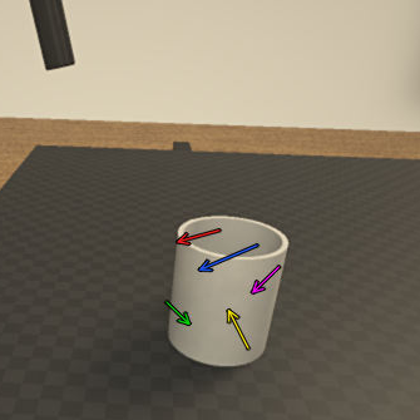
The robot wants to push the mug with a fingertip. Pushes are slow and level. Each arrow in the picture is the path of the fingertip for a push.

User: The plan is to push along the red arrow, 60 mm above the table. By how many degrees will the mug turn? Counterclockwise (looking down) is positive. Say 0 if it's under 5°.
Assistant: 36
